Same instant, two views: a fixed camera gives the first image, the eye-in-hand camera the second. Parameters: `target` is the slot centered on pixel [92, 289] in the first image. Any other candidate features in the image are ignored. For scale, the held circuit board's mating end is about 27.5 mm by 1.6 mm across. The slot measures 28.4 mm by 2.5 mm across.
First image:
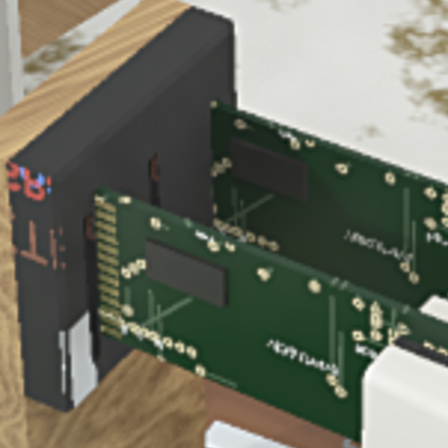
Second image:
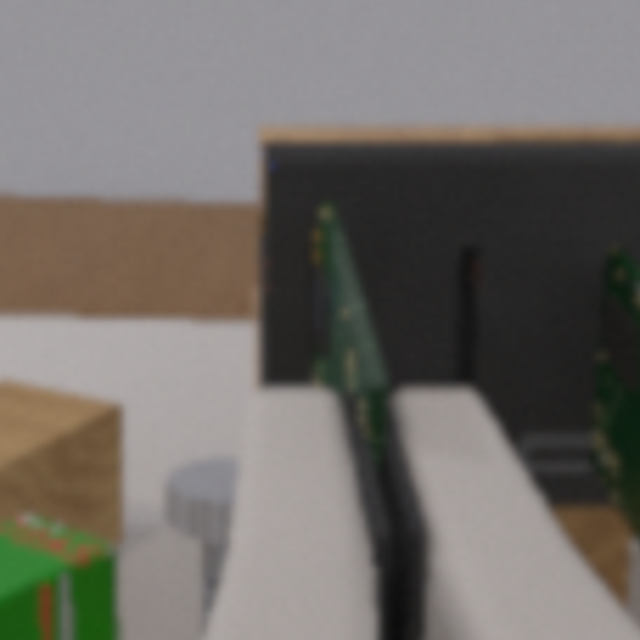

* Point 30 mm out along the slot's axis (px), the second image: (339, 449)

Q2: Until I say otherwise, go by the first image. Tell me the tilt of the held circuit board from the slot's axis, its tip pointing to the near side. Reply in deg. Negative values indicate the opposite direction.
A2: 0
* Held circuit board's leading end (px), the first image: (99, 260)

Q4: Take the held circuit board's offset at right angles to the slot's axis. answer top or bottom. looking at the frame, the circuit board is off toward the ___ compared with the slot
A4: top
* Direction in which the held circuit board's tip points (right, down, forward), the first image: [-0.85, -0.26, 0.46]
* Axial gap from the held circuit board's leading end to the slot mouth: 1.7 mm

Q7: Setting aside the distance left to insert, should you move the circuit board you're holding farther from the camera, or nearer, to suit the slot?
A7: Farther
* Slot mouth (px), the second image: (321, 359)
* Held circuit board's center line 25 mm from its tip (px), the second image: (338, 384)
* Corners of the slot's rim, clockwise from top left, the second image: (313, 246), (334, 246), (328, 468), (308, 468)
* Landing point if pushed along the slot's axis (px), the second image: (322, 310)
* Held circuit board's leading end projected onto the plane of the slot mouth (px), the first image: (90, 256)
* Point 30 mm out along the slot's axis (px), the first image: (255, 355)
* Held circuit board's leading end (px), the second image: (323, 314)
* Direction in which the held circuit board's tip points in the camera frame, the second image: [0.00, -0.33, 0.94]

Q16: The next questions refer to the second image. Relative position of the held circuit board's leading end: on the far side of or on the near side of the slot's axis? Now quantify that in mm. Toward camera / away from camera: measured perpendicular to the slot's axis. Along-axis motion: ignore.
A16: Near side, 6.1 mm

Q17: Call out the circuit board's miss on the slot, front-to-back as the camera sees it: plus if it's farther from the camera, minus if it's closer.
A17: -6.1 mm
